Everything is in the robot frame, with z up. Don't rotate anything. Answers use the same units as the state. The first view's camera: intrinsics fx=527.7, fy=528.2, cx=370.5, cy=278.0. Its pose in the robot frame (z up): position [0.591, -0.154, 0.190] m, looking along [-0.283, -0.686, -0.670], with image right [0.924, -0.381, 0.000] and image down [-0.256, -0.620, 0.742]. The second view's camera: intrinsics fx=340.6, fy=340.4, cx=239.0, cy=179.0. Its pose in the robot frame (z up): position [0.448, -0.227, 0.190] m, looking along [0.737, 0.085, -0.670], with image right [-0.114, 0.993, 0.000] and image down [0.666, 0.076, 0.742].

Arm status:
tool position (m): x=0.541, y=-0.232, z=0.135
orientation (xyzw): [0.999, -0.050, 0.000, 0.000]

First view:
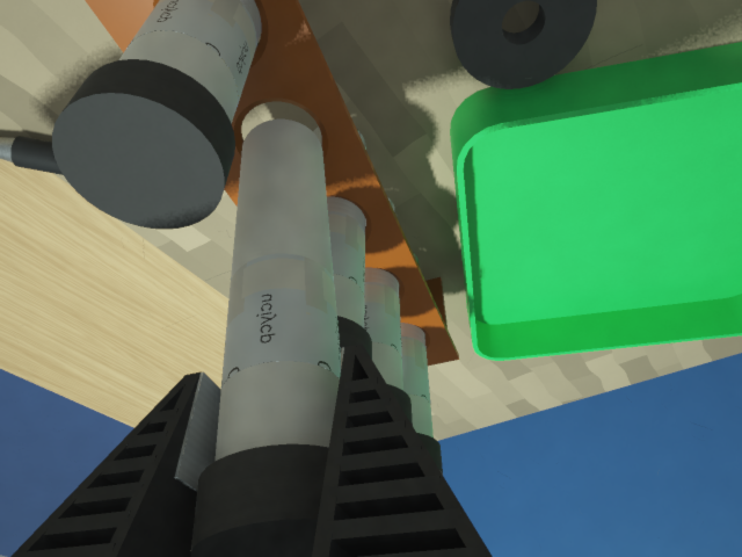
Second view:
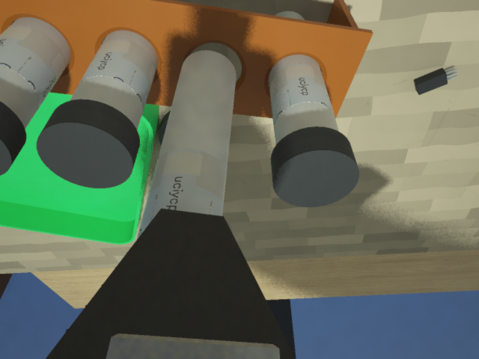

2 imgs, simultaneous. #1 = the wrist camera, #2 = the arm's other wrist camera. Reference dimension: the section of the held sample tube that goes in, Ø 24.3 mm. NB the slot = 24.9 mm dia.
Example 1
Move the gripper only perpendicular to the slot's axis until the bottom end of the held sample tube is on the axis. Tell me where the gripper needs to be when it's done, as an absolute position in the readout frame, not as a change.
x=0.541, y=-0.230, z=0.135
